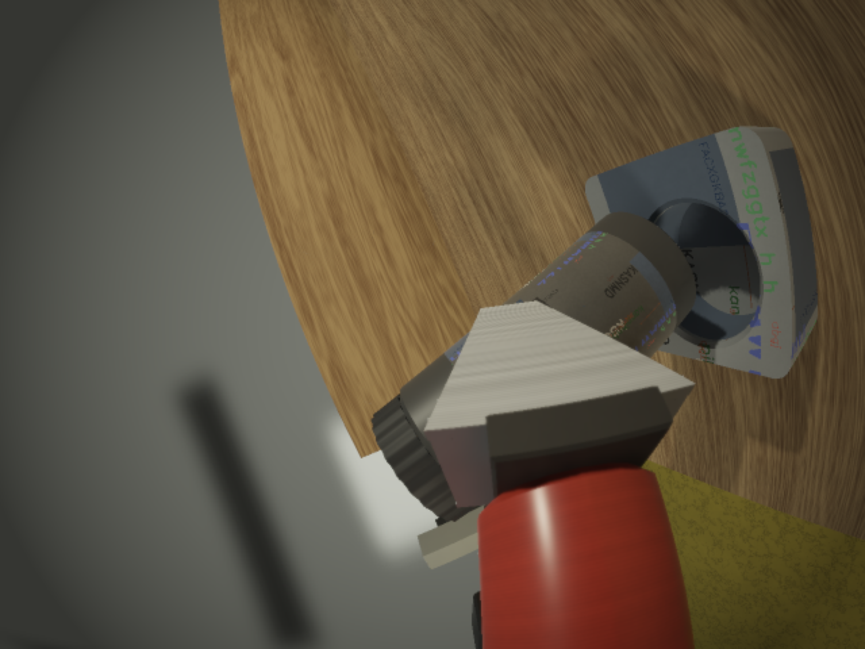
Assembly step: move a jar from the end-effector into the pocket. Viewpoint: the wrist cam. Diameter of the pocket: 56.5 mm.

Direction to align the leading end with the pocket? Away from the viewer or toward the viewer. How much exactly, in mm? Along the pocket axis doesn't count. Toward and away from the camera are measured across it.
13.5 mm toward
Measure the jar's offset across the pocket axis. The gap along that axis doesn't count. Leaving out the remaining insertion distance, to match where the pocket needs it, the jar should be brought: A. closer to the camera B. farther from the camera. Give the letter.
A
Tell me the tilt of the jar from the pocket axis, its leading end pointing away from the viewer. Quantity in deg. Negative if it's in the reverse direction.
-12.1
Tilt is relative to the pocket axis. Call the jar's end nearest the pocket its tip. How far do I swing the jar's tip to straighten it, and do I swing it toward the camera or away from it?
12.1°, away from the camera
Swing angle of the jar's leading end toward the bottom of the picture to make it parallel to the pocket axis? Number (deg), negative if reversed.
14.3
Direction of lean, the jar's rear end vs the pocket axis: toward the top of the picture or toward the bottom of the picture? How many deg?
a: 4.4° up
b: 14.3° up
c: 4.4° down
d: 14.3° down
d
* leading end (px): (646, 264)
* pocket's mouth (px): (695, 276)
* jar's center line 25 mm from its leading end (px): (608, 303)
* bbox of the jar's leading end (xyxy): [603, 213, 694, 310]
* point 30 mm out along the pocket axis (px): (652, 304)
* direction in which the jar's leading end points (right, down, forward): [0.77, -0.63, 0.01]
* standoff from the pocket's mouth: 8.9 mm
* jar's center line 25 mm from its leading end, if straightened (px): (605, 285)
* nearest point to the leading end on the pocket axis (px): (684, 284)
